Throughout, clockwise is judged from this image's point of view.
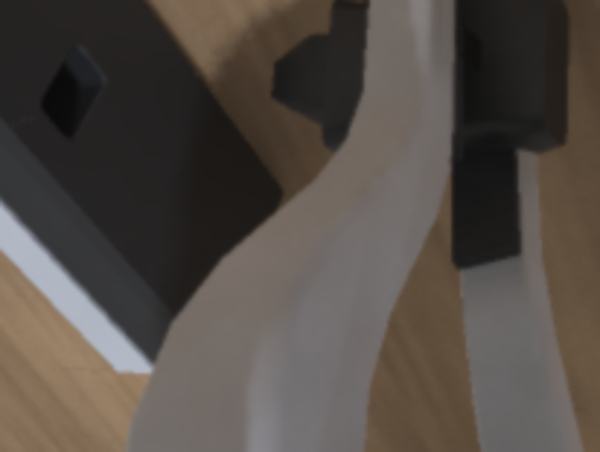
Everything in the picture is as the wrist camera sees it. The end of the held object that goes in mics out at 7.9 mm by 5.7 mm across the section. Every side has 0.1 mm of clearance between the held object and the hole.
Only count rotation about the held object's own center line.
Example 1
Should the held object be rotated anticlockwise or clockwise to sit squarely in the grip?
clockwise
